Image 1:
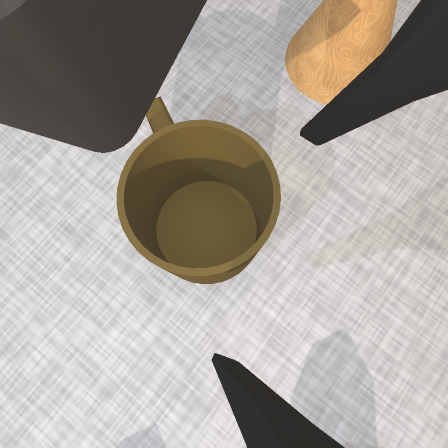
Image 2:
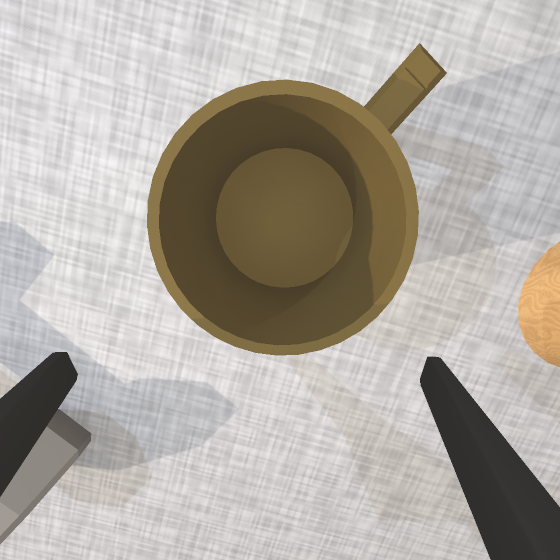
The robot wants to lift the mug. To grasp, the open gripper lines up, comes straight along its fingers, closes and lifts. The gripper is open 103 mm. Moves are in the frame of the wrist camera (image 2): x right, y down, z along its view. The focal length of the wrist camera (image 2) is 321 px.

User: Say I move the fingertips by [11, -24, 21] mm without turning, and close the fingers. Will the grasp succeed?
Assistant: Yes.

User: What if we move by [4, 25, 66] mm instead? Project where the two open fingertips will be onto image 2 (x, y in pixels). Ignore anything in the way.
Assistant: [166, 379] and [372, 382]

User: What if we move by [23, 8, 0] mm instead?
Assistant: [151, 388] and [504, 394]

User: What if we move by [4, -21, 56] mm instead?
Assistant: [156, 287] and [377, 289]

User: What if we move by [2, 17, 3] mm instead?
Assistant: [85, 416] and [424, 422]
